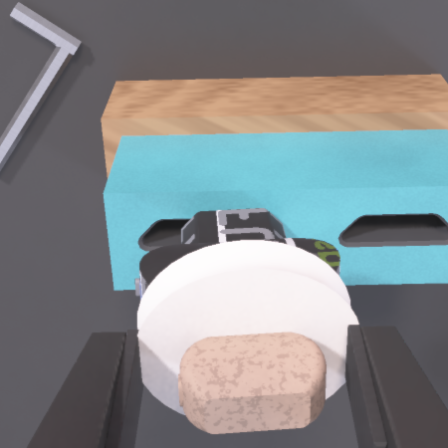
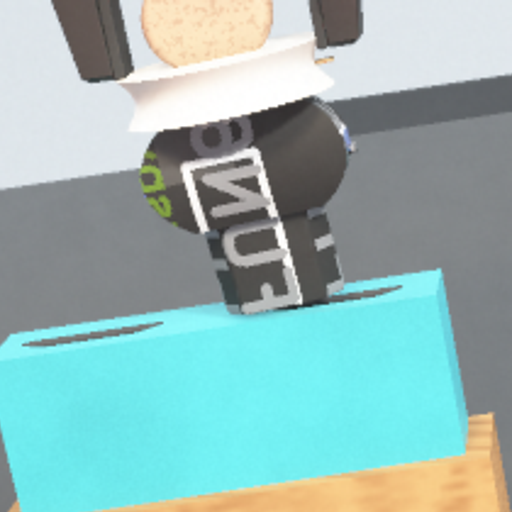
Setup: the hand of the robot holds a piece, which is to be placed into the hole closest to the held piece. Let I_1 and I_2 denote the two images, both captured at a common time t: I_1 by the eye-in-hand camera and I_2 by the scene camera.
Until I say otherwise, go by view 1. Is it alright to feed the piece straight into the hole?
No. Swing the piece's rear end 3.6° left, pivoting on its leading end. Move the piece 9.3 mm left and 6.9 mm to the far side. Then slide it straight in.
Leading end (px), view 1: (231, 217)
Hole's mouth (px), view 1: (196, 234)
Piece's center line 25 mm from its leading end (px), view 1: (238, 267)
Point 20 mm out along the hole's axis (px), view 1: (193, 276)
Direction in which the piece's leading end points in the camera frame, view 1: [-0.07, -0.41, 0.91]
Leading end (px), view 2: (286, 304)
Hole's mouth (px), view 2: (332, 299)
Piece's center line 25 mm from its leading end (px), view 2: (256, 196)
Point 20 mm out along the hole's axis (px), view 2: (315, 212)
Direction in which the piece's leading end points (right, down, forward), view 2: [0.20, 0.91, 0.37]
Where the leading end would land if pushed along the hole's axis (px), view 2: (287, 311)
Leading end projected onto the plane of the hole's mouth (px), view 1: (231, 214)
